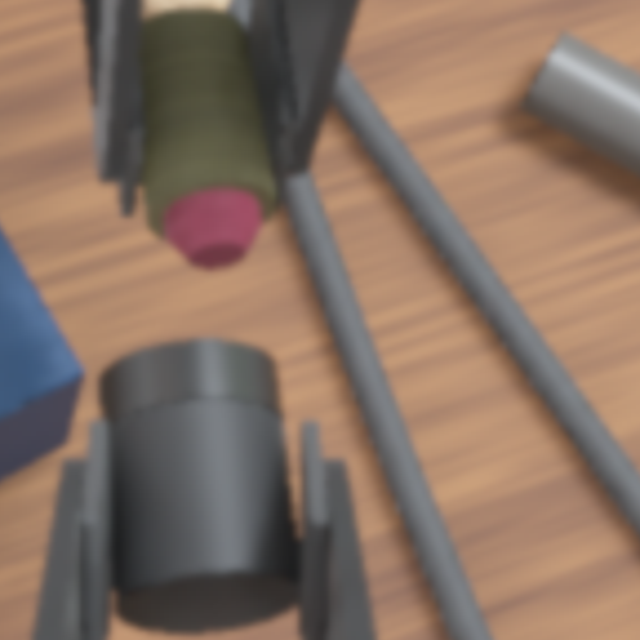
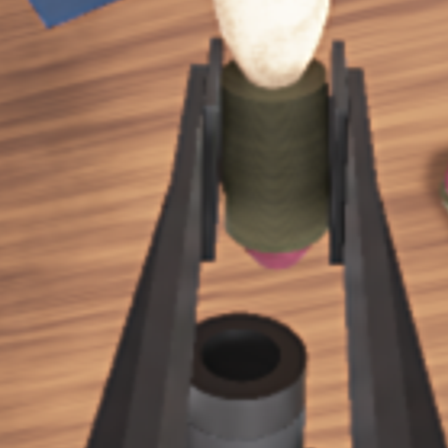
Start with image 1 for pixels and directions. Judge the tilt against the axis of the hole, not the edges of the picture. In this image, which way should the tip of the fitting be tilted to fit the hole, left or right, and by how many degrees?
Left, 2.5 degrees
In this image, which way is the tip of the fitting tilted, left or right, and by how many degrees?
Right, 2.5 degrees
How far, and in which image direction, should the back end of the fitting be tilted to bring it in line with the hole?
2.5° to the right
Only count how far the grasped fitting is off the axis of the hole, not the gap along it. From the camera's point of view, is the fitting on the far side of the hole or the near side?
The far side
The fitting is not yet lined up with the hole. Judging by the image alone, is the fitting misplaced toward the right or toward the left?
Toward the right
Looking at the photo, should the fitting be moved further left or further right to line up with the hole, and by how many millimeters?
Further left, 4.6 mm
